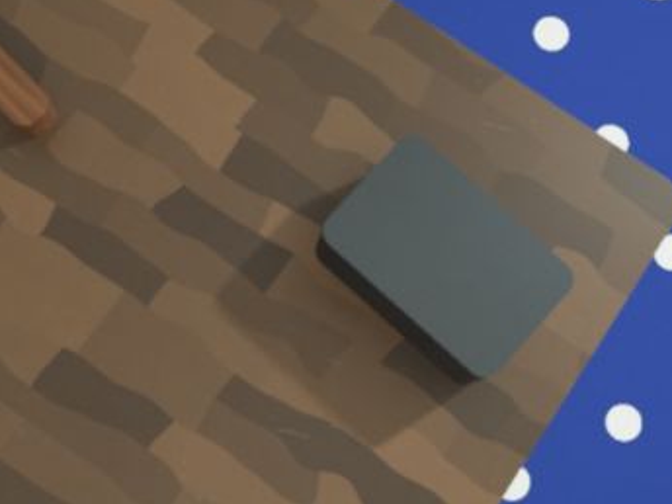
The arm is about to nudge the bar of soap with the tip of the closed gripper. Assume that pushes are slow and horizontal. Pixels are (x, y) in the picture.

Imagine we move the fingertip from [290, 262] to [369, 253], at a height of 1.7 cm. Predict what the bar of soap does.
It slides, and turns clockwise by about 15° (seen from above).
